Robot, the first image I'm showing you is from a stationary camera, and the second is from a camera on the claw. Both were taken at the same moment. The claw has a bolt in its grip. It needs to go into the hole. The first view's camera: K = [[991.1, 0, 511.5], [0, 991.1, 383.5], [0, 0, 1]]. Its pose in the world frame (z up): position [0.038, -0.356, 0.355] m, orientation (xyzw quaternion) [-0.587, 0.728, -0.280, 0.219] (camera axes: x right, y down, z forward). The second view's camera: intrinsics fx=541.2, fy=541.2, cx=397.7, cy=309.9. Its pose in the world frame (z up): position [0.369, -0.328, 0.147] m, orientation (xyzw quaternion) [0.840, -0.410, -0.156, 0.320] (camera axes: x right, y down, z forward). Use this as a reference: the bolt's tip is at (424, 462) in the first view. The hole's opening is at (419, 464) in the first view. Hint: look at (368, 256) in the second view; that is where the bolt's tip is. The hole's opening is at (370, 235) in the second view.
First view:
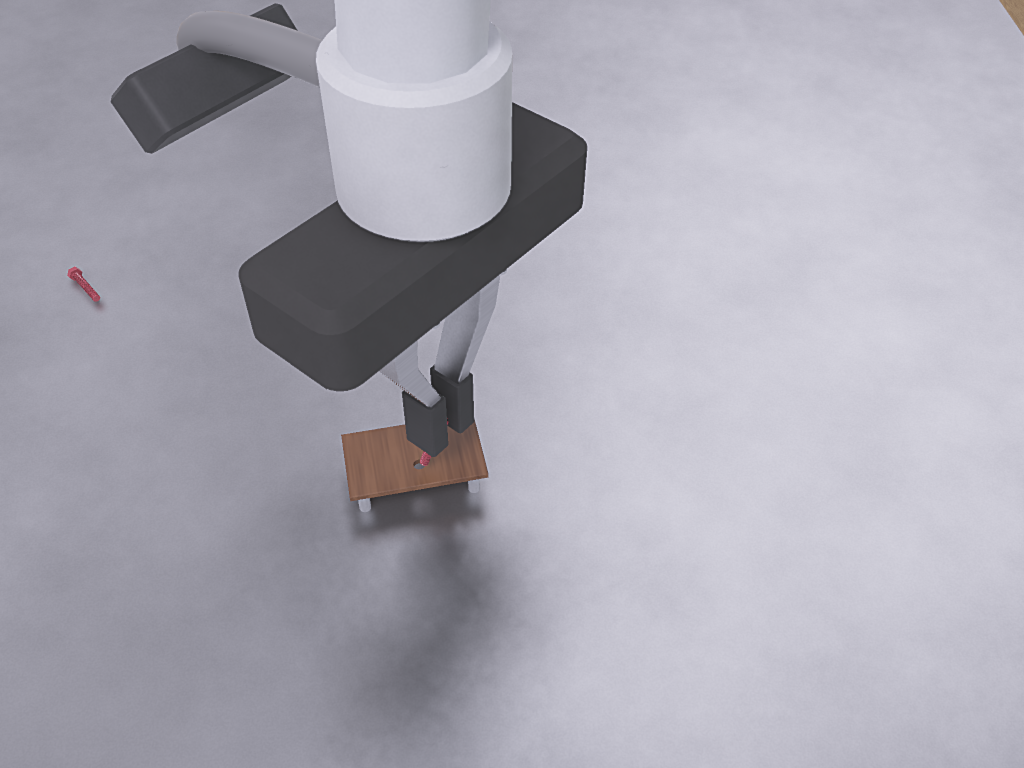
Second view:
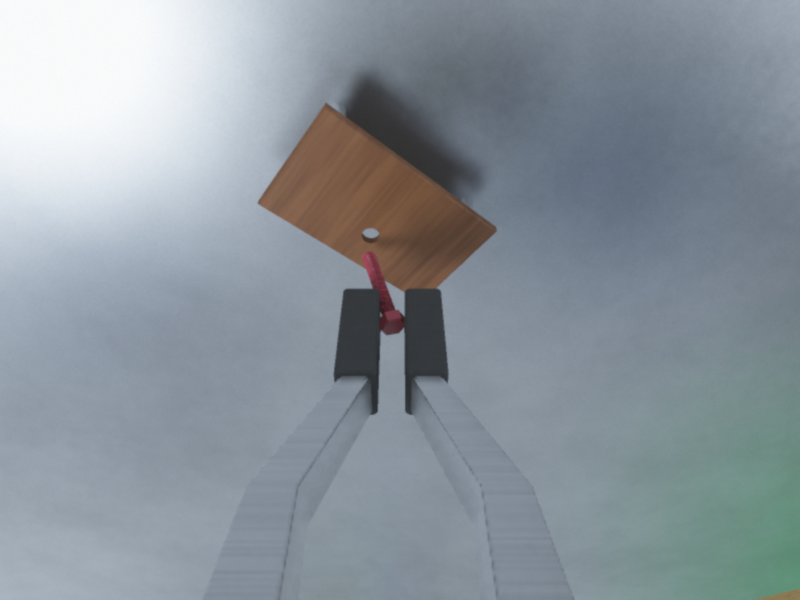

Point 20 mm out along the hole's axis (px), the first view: (416, 434)
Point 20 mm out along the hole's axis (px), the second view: (367, 279)
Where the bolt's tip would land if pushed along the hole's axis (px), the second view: (369, 246)
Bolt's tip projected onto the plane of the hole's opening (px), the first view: (424, 469)
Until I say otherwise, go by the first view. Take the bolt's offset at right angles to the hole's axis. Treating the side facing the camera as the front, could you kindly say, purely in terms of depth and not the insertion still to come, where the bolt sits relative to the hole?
In front of it
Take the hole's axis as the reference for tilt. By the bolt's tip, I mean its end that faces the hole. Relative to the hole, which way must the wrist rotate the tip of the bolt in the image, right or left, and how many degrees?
Right, 18 degrees
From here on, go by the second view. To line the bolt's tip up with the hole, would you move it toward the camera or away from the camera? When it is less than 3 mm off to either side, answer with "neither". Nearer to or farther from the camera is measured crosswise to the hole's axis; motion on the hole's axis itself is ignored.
Toward
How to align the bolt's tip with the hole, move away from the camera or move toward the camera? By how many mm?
3.7 mm toward
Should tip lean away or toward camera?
away
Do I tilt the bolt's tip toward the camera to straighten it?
No.
